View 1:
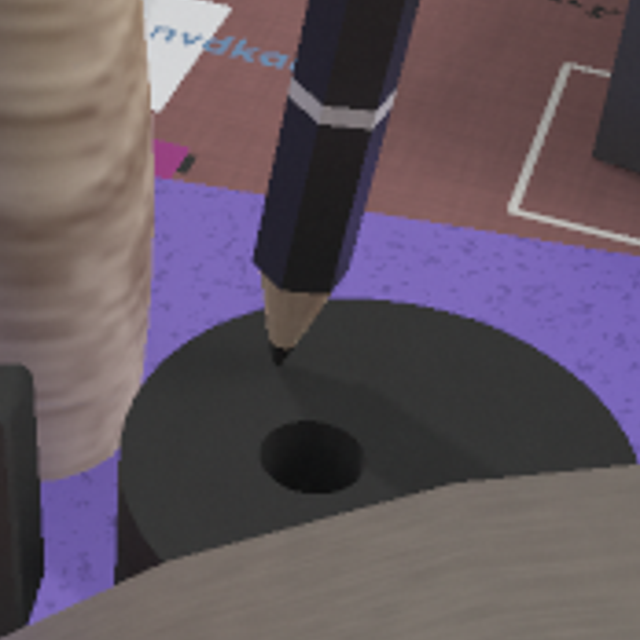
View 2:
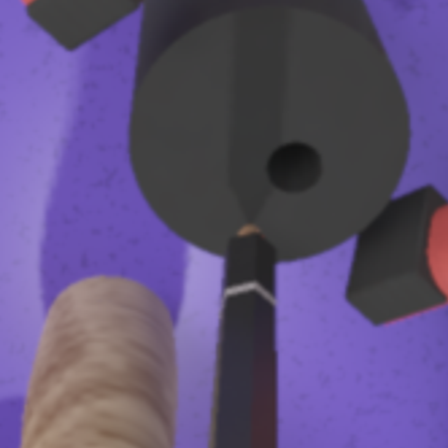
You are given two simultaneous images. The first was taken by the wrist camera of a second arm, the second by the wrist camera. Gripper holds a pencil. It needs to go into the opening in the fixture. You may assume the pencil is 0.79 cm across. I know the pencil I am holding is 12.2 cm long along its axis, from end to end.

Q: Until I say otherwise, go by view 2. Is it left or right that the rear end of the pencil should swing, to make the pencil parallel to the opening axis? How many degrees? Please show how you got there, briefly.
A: Leading end at (250, 224)
50 mm back along its center line: (243, 412)
If it were straight, that would be at (270, 438)
The difference has a component of 22.8 px left
At about 8.87 px/mm, that's 22.8 / 8.87 = 2.6 mm
Its rear end leans asin(2.6 / 50) = 3° that way, so its leading end points right
Final answer: Right, 3°

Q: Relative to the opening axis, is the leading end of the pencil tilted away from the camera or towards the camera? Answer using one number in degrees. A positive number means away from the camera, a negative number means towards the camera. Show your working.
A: If it were straight, the pencil would be seen about 29° from end-on
It's seen about 25° from end-on
Its rear end leans 29 - 25 = 4° towards the camera, so its leading end points away from the camera
Final answer: 4

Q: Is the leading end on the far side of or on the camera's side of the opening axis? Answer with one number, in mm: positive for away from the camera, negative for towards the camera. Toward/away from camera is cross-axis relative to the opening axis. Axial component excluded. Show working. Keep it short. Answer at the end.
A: View 2: leading end at (250, 224), opening at (294, 167)
View 1: leading end at (277, 362), opening at (312, 456)
Let g be the gap along the axis, d the offset away from view 2's camera, and s the offset to the right in view 2
s ≈ -7.6 mm
In view 2 it looks 7.2 mm out along the axis: 0.45 g + 0.89 d + 0.04 s = 7.2
In view 1 it looks 7.4 mm out along the axis: 0.73 g + 0.31 d - 0.61 s = 7.4
Solving: g = 0.3 mm, d = 8.3 mm
Final answer: 8.3
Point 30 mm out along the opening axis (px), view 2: (314, 274)
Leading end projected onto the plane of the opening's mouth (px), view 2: (250, 224)
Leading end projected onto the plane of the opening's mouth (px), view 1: (277, 364)
